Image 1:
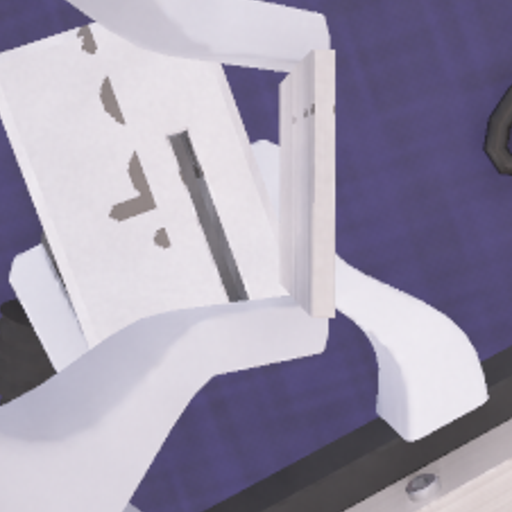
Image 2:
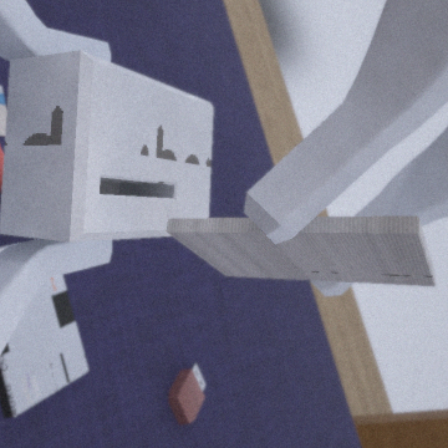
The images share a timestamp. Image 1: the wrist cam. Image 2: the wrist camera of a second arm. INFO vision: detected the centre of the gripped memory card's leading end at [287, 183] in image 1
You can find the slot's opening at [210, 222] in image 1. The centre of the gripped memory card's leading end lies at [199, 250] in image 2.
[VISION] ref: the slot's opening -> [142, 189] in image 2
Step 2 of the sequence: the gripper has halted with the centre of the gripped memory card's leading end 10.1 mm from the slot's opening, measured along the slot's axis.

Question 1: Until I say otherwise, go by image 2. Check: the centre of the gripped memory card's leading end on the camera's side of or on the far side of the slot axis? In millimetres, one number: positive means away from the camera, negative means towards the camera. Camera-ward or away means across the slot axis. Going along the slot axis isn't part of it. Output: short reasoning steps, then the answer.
Leading end at [199, 250], slot at [142, 189]
Gap along the axis ≈ 10.1 mm
Pushed straight in, it lands at [145, 244]
Its miss has a component of 6.4 px away from the camera
Scale that way ≈ 2.98 px/mm
Offset = 6.4 / 2.98 = 2.1 mm
=> 2.1

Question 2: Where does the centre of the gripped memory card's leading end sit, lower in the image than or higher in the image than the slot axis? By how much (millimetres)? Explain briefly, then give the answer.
Leading end at [199, 250], slot at [142, 189]
Gap along the axis ≈ 10.1 mm
Pushed straight in, it lands at [145, 244]
Its miss has a component of 54.6 px down in the image
Scale that way ≈ 5.84 px/mm
Offset = 54.6 / 5.84 = 9.3 mm
=> 9.3 mm lower

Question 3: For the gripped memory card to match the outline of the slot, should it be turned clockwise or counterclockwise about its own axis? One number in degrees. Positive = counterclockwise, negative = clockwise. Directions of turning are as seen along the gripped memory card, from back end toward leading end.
20

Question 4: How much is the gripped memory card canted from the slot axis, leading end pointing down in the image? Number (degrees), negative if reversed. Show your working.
Leading end at [199, 250]
30 mm back along its center line: [410, 254]
If it were straight, that would be at [410, 273]
The difference has a component of 18.5 px up in the image
At about 7.71 px/mm, that's 18.5 / 7.71 = 2.4 mm
Its back end leans asin(2.4 / 30) = 5° that way, so its leading end points down in the image
=> 5

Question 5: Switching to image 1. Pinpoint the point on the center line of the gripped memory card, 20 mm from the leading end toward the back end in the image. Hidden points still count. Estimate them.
[307, 183]

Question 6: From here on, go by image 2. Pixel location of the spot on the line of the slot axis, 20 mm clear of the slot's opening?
[257, 194]

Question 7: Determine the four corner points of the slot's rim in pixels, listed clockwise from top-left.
[101, 177], [176, 184], [175, 198], [100, 194]

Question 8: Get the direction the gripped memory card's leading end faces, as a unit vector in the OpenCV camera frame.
[-0.83, 0.07, 0.56]

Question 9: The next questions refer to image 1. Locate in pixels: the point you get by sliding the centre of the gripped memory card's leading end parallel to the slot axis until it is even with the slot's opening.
[273, 184]

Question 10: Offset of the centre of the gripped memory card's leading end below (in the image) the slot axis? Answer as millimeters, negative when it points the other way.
-4.9

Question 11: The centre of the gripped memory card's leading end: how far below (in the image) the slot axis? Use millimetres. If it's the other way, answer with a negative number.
-4.9
